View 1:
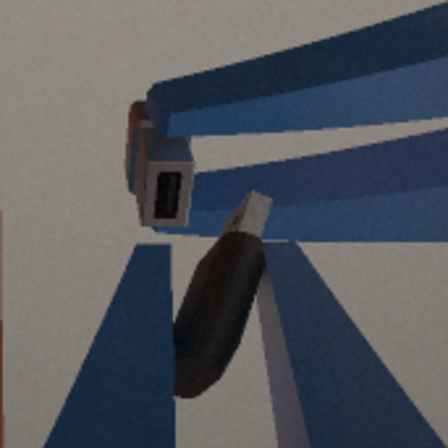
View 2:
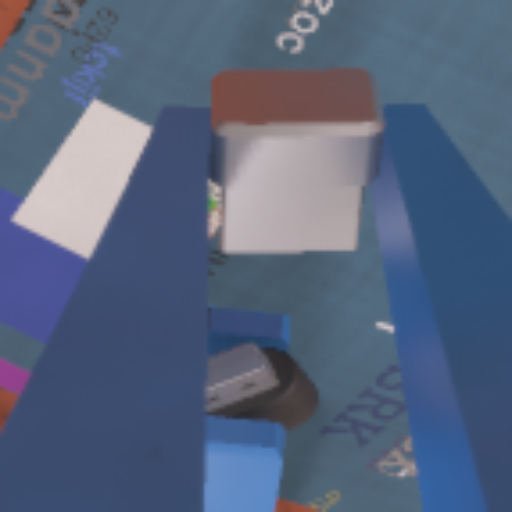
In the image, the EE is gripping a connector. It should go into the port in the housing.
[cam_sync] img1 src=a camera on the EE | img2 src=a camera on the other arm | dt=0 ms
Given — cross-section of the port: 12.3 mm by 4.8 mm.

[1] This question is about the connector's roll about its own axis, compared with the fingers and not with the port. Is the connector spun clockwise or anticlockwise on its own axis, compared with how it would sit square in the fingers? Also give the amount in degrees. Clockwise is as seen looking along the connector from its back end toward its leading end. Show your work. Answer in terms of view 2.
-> Across its leading end, its midline runs from [173, 386] to [258, 354]
Square in the fingers, that would run from [170, 371] to [261, 368]
So it's rolled about 21° clockwise
Final answer: Clockwise, 21°
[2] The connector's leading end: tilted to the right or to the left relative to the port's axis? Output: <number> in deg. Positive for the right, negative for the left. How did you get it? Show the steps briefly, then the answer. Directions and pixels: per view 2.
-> Leading end at [215, 370]
30 mm back along its center line: [258, 408]
If it were straight, that would be at [212, 477]
The difference has a component of 41.2 px to the right
At about 6.79 px/mm, that's 41.2 / 6.79 = 6.1 mm
Its back end leans asin(6.1 / 30) = 12° that way, so its leading end points to the left
Final answer: -12
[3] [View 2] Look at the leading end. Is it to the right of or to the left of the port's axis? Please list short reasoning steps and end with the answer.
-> Leading end at [215, 370], port at [287, 227]
Gap along the axis ≈ 17.4 mm
Pushed straight in, it lands at [217, 293]
Its miss has a component of 66.1 px to the left
Scale that way ≈ 8.0 px/mm
Offset = 66.1 / 8.0 = 8.3 mm
Final answer: Left
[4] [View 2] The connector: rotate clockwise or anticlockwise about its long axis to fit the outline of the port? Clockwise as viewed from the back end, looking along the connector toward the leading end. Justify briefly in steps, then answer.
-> Across its leading end, its midline runs from [173, 386] to [258, 354]
Matched to the port, that would run from [170, 373] to [261, 366]
So it's rolled about 18° clockwise
Final answer: Anticlockwise
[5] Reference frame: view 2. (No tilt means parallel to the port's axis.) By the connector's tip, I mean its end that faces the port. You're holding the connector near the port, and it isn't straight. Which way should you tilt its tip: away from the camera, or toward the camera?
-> away
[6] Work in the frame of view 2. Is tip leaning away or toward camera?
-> toward
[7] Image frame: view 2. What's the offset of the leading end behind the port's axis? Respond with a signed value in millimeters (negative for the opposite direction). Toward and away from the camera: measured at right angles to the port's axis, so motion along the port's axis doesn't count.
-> -12.4
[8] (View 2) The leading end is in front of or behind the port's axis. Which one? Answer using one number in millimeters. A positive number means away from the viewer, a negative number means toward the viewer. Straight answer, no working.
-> -12.4
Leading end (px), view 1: [248, 210]
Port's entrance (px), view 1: [167, 196]
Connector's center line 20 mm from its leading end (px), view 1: [220, 292]
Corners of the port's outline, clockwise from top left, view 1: [158, 172], [182, 172], [176, 218], [153, 219]
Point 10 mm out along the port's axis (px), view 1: [173, 225]
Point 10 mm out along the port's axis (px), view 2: [283, 274]
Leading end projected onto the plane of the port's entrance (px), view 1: [230, 160]
